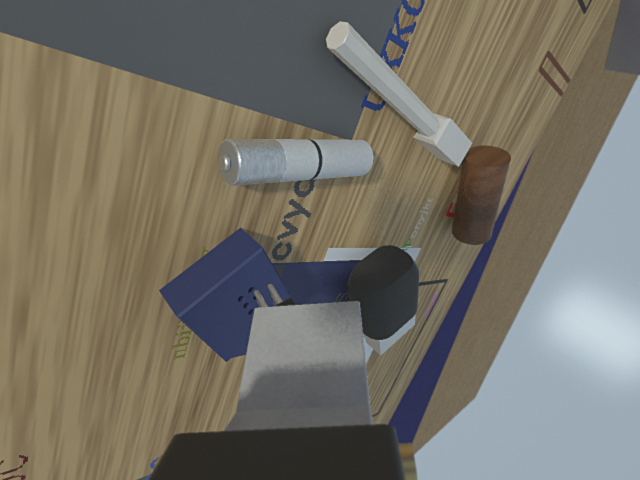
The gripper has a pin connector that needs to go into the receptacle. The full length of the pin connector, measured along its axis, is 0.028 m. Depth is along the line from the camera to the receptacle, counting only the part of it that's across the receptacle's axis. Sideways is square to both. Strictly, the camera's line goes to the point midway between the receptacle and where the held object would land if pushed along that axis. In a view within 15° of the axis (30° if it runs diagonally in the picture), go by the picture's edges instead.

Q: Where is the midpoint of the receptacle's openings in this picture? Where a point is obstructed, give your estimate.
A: (251, 301)
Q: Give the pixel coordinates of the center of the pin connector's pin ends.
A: (266, 298)
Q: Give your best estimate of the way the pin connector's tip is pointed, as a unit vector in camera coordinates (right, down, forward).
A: [-0.49, -0.57, 0.66]
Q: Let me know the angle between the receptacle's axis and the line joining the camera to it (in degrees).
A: 50
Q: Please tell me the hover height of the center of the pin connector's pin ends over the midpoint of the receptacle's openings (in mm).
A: 8.4
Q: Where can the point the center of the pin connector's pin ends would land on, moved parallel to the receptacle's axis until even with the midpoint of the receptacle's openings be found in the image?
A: (248, 280)
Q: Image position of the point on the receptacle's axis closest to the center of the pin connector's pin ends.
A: (268, 319)
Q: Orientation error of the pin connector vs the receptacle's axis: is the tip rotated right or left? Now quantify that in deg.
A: 11° right
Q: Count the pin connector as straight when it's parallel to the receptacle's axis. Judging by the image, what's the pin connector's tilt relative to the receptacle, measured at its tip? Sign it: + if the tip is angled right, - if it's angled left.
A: 11°
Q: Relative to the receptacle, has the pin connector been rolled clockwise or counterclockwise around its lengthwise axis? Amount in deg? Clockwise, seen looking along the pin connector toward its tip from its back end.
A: 10° clockwise
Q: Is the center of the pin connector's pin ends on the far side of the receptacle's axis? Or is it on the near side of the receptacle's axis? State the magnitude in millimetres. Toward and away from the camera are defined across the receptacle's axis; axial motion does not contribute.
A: 7.1 mm to the near side
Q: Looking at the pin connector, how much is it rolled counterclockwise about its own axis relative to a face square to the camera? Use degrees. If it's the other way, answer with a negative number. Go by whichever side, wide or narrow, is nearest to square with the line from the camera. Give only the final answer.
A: -8
